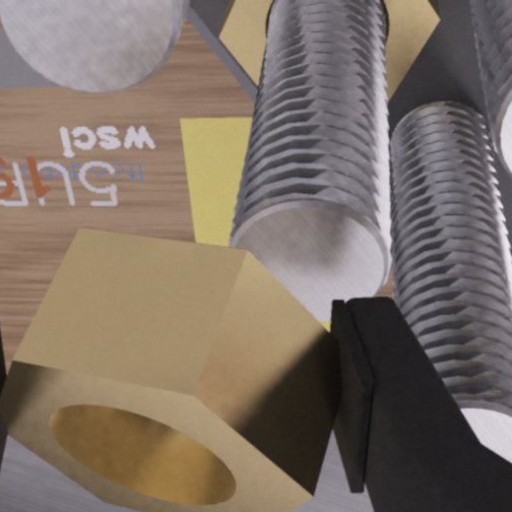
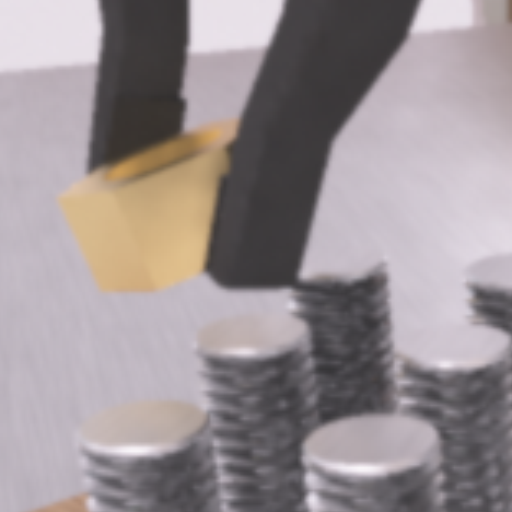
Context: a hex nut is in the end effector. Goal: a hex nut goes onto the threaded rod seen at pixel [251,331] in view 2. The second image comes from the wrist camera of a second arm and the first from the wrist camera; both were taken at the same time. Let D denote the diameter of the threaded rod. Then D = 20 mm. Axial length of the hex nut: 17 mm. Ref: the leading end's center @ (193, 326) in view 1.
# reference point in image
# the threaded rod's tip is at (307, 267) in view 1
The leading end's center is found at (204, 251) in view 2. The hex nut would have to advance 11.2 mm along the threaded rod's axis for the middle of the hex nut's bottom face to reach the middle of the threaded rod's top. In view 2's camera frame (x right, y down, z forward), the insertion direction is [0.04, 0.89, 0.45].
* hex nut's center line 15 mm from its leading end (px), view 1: (148, 441)
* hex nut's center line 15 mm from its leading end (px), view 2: (167, 166)
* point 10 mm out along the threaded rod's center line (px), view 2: (244, 272)
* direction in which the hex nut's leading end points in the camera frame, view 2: [0.33, 0.85, 0.41]
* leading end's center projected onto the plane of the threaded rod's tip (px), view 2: (212, 314)
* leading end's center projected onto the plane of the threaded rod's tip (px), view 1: (206, 263)
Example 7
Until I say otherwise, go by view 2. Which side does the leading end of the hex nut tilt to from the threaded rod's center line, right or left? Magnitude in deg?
right, 16°
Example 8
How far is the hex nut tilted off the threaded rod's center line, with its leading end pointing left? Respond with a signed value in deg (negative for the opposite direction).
-16
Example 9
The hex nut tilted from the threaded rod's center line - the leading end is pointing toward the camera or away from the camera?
toward
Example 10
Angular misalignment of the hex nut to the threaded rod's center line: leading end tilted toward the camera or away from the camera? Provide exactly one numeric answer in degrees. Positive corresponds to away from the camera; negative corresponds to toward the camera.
-4
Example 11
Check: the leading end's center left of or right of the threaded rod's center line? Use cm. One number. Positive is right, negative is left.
-0.6
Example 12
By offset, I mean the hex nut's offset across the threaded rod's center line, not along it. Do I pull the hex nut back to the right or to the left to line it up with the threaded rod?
right
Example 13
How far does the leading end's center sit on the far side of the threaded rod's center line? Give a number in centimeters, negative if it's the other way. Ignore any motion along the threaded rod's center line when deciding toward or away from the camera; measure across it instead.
+1.1
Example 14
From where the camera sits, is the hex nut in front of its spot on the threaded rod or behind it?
behind
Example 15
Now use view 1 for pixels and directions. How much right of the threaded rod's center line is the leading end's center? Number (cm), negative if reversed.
-1.2
